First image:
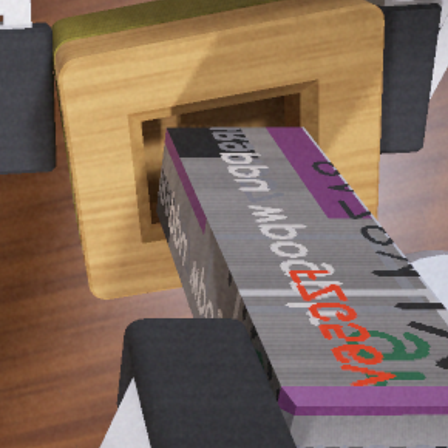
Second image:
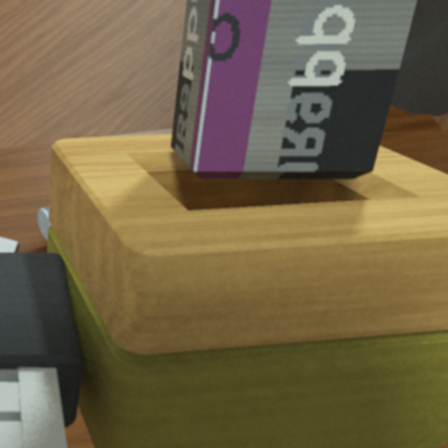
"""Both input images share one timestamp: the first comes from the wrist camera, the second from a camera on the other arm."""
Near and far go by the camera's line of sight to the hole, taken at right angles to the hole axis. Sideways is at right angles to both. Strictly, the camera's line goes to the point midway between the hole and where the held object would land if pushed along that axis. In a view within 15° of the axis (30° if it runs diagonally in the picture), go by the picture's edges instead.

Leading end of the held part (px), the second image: (261, 167)

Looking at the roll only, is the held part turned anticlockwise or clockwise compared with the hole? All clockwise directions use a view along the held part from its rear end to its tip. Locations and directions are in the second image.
Clockwise
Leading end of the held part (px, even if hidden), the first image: (226, 167)
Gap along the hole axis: 0.5 mm
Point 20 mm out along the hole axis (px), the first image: (272, 236)
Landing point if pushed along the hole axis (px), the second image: (259, 173)
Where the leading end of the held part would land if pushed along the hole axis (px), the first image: (225, 165)
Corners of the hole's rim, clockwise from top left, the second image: (146, 157), (308, 149), (391, 191), (198, 202)
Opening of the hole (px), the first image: (226, 165)
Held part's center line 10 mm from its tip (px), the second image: (281, 54)
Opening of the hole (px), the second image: (259, 173)

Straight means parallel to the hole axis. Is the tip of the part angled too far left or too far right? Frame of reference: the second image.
Too far right

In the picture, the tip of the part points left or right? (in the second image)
right
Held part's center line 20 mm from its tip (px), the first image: (273, 253)
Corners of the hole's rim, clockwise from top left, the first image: (142, 125), (304, 96), (305, 203), (153, 229)

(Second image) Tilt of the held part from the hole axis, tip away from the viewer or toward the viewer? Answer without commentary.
Toward

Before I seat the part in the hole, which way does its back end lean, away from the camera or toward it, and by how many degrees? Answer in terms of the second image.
Away from the camera, by 4 degrees.

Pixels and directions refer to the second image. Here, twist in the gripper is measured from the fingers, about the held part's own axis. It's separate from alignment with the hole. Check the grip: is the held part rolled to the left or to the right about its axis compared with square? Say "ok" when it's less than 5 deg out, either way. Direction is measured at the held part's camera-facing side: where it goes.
ok
